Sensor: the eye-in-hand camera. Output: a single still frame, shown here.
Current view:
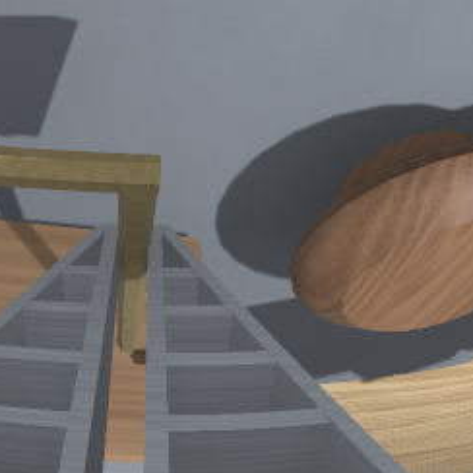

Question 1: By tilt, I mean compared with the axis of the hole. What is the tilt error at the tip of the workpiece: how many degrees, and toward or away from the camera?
9° away from the camera

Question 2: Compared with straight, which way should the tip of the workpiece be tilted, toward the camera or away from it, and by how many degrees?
Toward the camera, 9°

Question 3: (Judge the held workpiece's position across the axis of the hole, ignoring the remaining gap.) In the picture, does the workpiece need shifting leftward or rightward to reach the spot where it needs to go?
It needs shifting rightward.

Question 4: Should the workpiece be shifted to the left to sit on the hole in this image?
No

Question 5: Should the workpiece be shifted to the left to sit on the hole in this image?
No

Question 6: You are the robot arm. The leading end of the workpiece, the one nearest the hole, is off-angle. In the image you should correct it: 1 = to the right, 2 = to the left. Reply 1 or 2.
2
